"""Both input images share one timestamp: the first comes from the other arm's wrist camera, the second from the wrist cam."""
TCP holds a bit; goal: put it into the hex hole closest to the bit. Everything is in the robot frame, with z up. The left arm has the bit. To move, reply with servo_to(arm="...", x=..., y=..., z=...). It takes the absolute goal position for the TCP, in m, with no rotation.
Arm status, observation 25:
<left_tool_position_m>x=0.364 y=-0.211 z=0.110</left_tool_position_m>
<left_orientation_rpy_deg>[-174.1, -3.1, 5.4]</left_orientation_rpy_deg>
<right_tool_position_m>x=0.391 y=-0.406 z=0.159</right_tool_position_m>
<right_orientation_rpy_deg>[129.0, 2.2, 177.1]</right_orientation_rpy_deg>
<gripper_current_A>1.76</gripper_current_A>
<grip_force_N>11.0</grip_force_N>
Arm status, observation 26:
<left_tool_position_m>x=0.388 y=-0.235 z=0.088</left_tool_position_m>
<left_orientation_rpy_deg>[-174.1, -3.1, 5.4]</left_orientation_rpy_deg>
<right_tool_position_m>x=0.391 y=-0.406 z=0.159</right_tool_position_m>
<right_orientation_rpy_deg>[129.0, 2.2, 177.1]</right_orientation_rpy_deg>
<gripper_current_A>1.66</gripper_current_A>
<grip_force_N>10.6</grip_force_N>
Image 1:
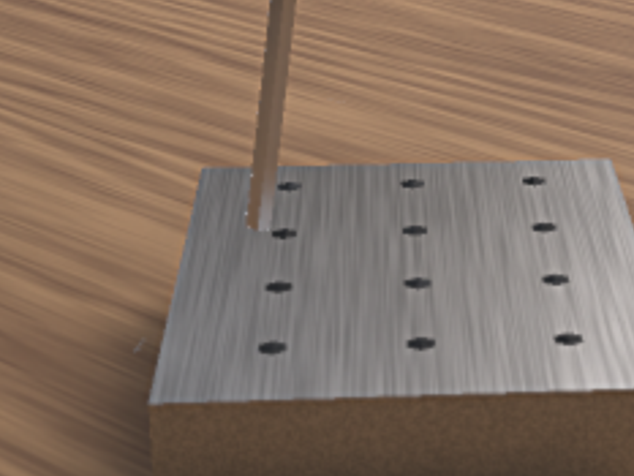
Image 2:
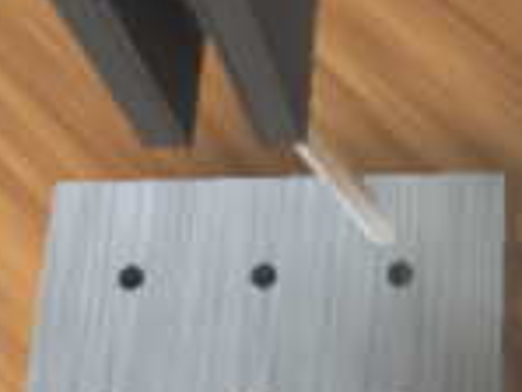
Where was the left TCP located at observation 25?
x=0.364 y=-0.211 z=0.110
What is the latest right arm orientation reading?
[129.0, 2.2, 177.1]
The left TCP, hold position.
servo_to(arm="left", x=0.388, y=-0.235, z=0.088)
